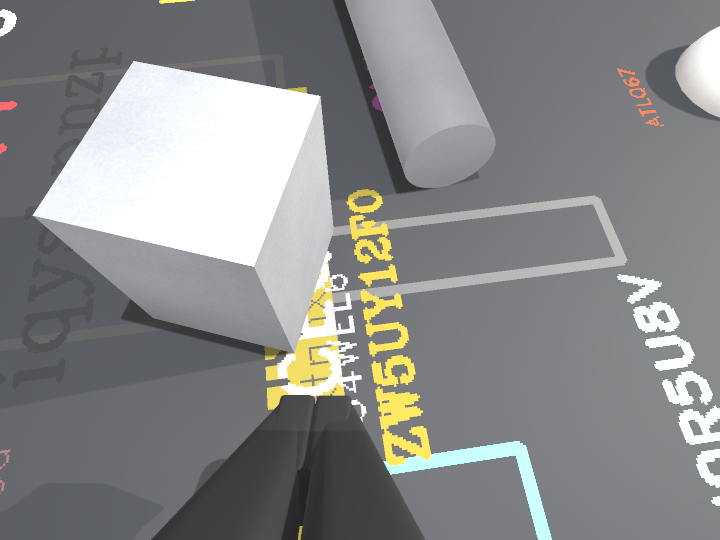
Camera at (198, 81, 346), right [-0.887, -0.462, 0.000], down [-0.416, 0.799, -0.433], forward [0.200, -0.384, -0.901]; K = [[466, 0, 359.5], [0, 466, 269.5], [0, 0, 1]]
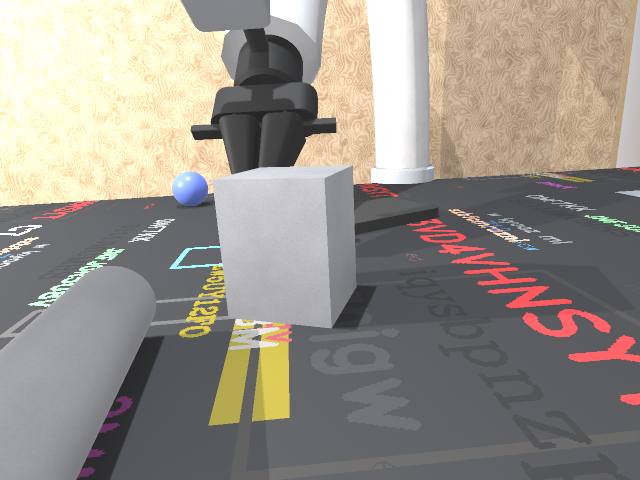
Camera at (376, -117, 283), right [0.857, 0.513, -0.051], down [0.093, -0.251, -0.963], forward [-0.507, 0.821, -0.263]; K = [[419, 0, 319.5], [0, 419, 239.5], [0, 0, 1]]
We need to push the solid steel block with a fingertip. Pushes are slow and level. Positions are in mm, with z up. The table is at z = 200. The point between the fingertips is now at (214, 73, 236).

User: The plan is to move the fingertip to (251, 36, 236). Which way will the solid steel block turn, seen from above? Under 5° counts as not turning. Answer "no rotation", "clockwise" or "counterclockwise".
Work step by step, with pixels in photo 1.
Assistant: The push goes from (316, 421) to (264, 232).
In photo 1, it goes mostly up.
The center of mass is at (223, 224). Projected to the push's height, it's at (219, 216).
The push's line passes right of the center of mass.
Pushing up, right of the center of mass, turns it counterclockwise.
Answer: counterclockwise
